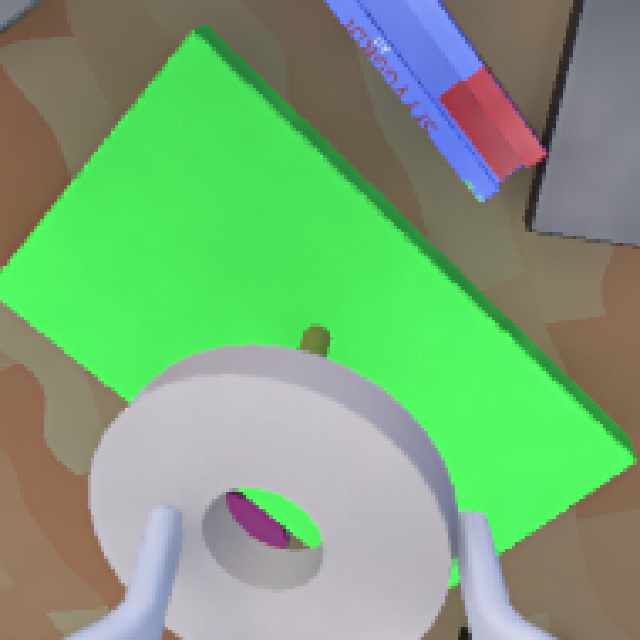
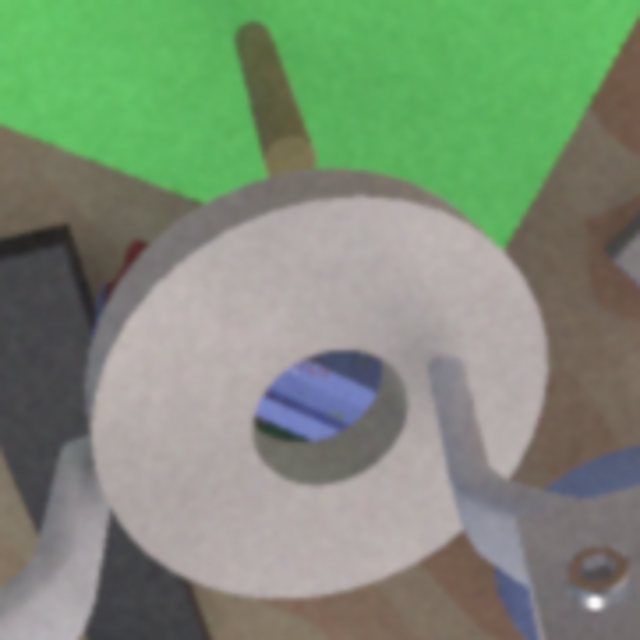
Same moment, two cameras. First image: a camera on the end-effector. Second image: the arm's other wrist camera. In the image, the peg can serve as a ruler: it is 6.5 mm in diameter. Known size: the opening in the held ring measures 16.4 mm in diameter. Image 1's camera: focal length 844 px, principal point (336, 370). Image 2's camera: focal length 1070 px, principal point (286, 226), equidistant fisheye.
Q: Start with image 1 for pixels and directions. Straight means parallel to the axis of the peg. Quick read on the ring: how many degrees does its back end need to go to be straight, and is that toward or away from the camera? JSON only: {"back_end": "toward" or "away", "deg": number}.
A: {"back_end": "toward", "deg": 2}
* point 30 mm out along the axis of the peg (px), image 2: (326, 280)
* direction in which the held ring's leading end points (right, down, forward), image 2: [-0.24, -0.38, 0.89]
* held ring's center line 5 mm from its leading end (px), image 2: (322, 403)
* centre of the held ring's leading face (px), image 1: (281, 502)
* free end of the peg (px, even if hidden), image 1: (277, 477)

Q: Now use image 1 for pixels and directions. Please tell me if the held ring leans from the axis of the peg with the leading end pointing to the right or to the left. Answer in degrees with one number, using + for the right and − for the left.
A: 8
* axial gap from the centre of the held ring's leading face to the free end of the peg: 25 mm

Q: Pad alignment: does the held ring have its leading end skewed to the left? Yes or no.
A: no
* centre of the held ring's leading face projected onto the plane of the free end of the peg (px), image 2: (284, 269)
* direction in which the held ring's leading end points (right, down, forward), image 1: [0.24, -0.46, 0.85]
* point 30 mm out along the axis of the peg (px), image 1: (242, 602)
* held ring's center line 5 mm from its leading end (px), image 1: (270, 525)
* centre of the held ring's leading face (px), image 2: (310, 378)

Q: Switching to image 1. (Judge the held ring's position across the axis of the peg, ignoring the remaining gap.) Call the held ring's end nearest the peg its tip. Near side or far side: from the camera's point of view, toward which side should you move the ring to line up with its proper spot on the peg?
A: Far side

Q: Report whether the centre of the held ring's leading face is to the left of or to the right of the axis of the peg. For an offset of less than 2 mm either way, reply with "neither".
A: neither

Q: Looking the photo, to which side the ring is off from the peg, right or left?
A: Right
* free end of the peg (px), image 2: (290, 161)
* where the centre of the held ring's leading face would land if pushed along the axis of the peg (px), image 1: (306, 408)
